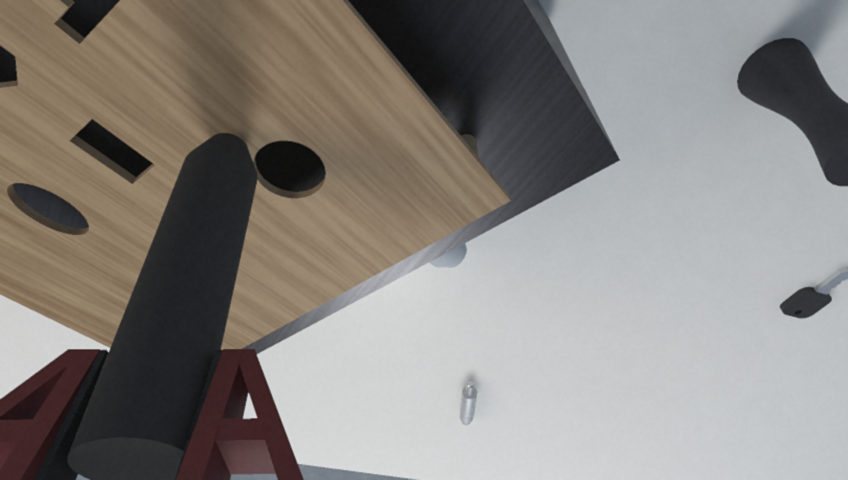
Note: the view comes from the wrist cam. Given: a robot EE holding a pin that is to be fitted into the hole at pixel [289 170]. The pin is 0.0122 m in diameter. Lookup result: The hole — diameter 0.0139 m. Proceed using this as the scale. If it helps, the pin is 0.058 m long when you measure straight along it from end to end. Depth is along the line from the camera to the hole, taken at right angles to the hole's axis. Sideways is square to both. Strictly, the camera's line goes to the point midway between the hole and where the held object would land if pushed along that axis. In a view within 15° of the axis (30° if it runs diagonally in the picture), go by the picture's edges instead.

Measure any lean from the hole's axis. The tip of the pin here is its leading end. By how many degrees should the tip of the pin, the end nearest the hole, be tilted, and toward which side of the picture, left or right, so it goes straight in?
3.6° to the right

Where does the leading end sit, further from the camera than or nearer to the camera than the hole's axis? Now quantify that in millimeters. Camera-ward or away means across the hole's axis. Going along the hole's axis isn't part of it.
Nearer, 1.4 mm

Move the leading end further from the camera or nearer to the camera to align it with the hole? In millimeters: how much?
Further, 1.4 mm

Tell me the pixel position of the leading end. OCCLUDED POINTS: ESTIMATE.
(228, 149)

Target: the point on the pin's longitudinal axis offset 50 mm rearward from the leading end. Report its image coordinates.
(153, 399)

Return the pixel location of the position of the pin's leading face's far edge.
(223, 164)

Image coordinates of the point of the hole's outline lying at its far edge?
(279, 195)

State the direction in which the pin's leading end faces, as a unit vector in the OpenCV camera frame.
[-0.09, -0.69, 0.72]

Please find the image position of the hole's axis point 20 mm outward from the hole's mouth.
(270, 242)

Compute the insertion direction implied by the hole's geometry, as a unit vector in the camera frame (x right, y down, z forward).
[-0.03, -0.68, 0.73]

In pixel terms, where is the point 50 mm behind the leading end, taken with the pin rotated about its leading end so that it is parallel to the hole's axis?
(122, 398)

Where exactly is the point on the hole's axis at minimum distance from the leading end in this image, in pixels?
(288, 176)

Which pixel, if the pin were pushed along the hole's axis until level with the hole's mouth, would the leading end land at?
(230, 143)
